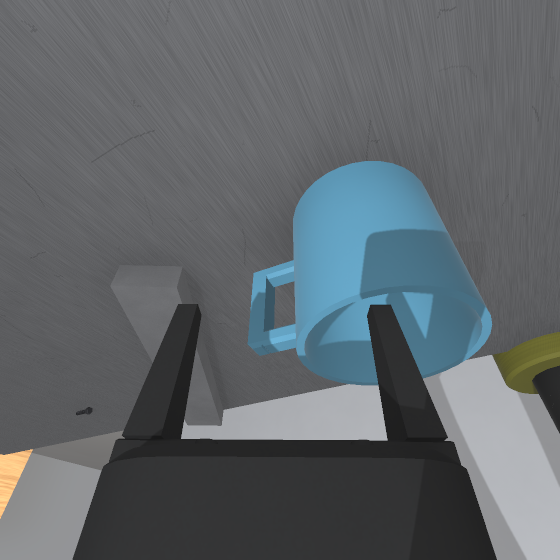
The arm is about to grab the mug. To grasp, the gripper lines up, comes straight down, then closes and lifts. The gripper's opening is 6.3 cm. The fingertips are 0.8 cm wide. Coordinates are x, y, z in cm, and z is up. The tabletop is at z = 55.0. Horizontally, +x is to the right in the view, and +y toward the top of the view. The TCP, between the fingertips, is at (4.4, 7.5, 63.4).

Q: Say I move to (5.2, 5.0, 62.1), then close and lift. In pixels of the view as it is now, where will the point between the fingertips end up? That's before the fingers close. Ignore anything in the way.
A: (299, 319)

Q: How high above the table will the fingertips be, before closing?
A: 7.1 cm

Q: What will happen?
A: It's held firmly, and lifts cleanly.
